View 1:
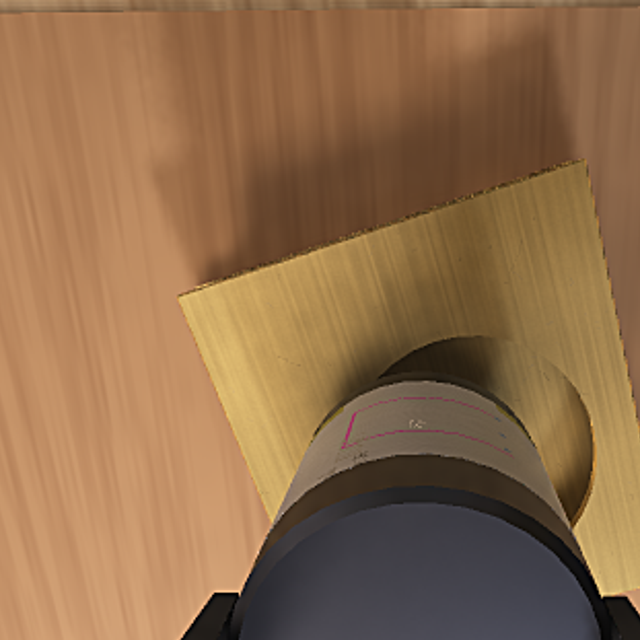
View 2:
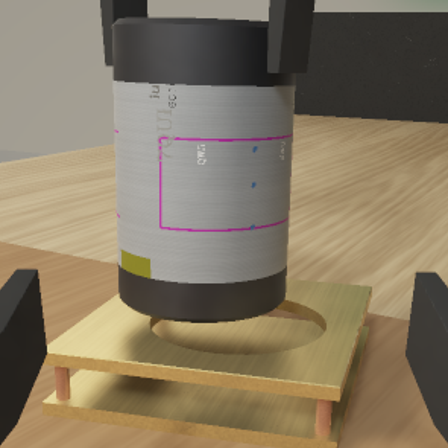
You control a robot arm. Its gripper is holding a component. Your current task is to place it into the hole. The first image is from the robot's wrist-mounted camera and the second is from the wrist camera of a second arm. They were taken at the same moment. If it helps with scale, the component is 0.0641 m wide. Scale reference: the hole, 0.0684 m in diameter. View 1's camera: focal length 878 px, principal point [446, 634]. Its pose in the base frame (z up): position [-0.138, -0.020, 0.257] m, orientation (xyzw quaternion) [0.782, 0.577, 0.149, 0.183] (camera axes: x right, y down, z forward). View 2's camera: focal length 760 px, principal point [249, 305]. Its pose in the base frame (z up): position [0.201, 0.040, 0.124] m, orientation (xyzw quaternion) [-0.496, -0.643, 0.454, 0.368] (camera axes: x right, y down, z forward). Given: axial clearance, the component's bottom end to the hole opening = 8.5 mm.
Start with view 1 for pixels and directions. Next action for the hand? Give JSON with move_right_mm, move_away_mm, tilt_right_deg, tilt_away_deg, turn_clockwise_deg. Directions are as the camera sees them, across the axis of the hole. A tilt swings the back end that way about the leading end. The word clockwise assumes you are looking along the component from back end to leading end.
{"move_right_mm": 13.8, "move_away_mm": -3.7, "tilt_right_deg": 0, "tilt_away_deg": 1, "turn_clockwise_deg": 0}
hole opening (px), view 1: [471, 466]
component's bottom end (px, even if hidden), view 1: [422, 493]
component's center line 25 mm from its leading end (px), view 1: [422, 525]
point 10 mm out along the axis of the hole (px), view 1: [473, 477]
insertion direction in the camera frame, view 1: [-0.02, -0.46, 0.89]
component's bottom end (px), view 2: [202, 297]
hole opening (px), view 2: [238, 321]
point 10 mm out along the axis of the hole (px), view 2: [238, 296]
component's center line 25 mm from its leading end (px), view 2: [203, 233]
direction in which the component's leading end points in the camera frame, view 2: [-0.03, 0.95, 0.31]
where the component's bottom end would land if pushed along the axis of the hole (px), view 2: [202, 318]
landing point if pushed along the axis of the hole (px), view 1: [422, 484]
